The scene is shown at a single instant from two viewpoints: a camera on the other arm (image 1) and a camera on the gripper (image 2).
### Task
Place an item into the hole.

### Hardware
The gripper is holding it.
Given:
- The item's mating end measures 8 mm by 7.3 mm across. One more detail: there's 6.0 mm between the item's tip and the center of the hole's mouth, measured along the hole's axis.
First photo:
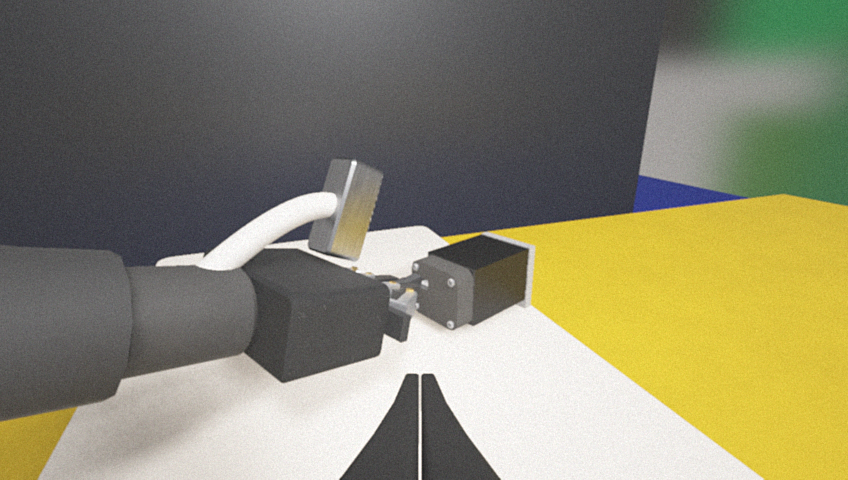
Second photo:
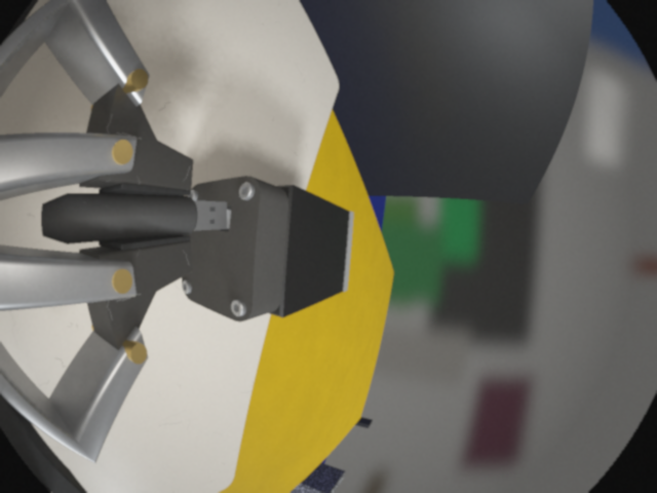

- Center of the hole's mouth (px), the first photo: x=424, y=284
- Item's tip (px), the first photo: x=417, y=279
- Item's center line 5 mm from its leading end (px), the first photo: x=413, y=281
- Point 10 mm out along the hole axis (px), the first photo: x=413, y=288
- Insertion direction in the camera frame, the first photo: [0.75, -0.22, 0.62]
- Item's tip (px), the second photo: x=220, y=215
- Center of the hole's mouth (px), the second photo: x=222, y=218
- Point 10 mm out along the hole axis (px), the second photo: x=199, y=215
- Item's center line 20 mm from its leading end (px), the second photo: x=161, y=215
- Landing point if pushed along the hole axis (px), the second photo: x=234, y=217
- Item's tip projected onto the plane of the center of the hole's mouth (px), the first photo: x=423, y=276
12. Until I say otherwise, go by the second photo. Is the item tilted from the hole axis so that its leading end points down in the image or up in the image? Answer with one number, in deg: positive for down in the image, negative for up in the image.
-7
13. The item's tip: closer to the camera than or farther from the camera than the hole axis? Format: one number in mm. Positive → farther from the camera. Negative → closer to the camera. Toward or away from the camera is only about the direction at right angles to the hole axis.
-6
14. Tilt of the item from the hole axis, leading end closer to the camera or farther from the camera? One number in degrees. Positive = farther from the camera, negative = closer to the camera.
-1
